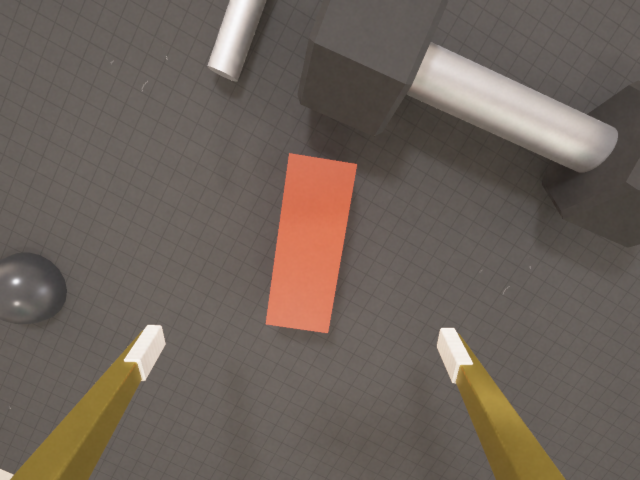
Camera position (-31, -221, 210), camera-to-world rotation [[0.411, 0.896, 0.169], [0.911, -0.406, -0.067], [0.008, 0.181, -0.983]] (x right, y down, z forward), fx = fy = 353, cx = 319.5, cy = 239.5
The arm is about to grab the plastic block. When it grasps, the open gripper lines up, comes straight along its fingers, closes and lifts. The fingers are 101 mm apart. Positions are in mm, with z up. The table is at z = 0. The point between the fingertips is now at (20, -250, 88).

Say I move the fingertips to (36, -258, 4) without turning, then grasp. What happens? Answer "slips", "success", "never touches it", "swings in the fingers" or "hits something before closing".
success

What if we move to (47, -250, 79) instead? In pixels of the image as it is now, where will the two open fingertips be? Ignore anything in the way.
(207, 381) and (456, 383)

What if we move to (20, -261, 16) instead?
(202, 286) and (378, 288)

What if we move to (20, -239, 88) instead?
(192, 322) and (467, 325)

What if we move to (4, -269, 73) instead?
(120, 302) and (369, 305)
